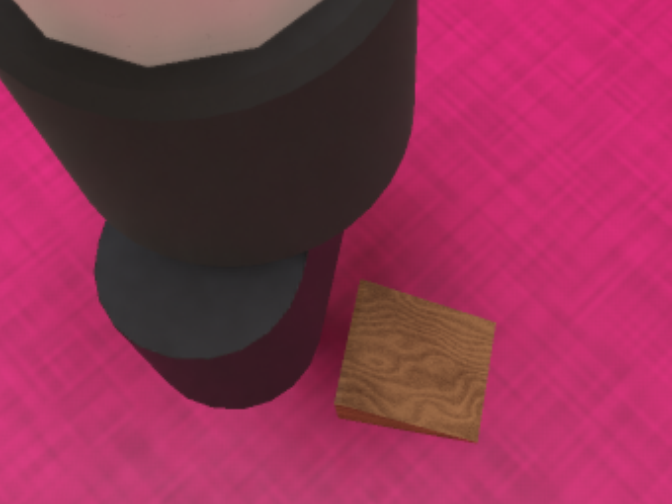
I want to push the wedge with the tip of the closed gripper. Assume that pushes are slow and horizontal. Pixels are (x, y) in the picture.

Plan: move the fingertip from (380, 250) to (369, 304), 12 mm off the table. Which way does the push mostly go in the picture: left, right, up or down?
down

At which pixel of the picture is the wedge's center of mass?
(400, 361)

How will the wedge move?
It slides, and turns counterclockwise by about 10° (seen from above).
